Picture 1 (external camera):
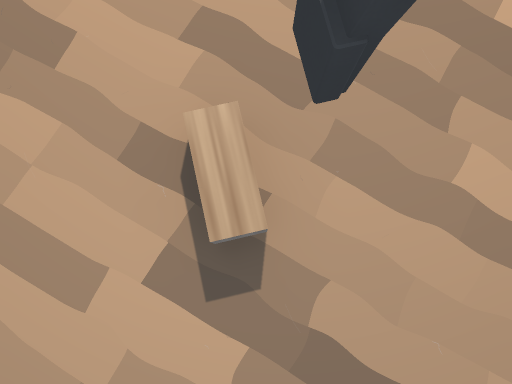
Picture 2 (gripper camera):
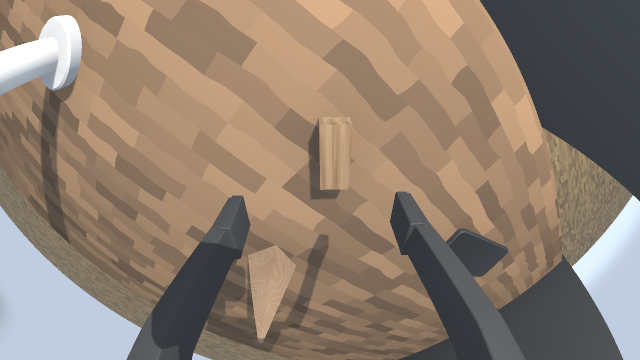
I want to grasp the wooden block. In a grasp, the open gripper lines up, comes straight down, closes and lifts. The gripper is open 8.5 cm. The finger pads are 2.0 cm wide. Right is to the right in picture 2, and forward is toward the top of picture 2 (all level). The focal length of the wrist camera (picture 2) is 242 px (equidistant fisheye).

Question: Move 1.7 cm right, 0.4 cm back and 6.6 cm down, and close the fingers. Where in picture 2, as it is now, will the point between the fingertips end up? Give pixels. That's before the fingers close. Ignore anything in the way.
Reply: (339, 162)

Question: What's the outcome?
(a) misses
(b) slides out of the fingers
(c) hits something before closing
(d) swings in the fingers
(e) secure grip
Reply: a

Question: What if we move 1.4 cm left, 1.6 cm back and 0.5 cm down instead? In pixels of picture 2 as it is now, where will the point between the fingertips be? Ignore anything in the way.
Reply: (296, 225)

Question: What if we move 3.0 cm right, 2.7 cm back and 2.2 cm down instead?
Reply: (360, 218)
